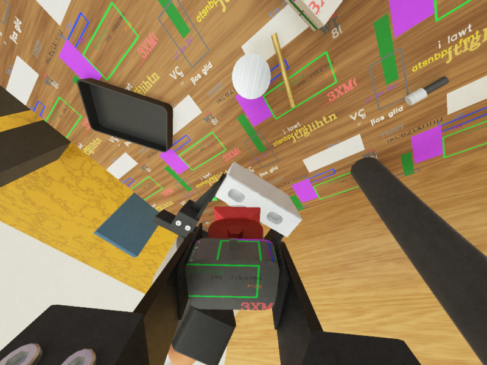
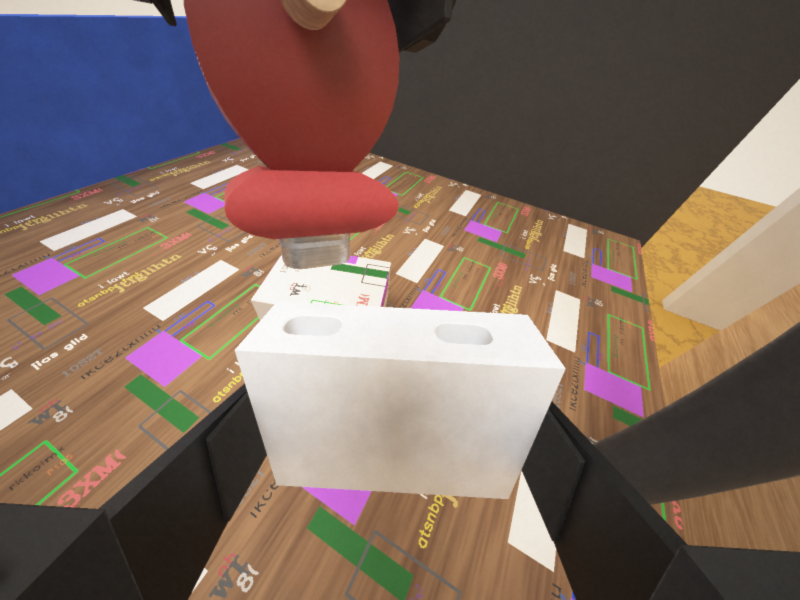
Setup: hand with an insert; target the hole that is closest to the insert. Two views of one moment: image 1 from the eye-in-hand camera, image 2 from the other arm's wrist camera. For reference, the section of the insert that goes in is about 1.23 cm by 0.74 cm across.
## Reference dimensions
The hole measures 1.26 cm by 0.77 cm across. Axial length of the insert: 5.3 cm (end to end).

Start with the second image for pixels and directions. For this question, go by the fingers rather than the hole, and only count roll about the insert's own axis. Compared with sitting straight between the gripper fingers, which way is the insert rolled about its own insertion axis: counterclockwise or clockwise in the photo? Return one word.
counterclockwise
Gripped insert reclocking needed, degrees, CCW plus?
-4°
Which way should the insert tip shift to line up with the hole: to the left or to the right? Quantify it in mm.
2 mm left
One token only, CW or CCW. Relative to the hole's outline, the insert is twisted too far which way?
CCW
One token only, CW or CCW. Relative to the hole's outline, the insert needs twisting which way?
CW
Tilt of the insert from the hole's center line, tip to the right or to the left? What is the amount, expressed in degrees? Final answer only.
1° left
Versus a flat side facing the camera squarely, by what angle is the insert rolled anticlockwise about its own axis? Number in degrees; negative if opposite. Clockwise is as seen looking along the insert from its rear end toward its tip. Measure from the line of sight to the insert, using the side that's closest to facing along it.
13
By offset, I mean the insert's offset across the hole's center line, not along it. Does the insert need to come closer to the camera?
No.
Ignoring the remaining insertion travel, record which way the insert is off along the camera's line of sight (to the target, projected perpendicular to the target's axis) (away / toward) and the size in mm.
Toward, 3 mm
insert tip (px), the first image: (237, 210)
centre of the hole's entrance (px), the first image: (236, 195)
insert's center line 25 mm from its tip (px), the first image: (236, 234)
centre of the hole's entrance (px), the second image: (313, 324)
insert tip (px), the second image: (317, 260)
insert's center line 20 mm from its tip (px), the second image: (307, 138)
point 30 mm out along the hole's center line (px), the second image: (294, 178)
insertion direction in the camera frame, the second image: [-0.04, 0.88, 0.48]
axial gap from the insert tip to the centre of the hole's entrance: 16 mm
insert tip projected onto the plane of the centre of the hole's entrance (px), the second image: (325, 329)
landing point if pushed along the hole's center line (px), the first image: (239, 199)
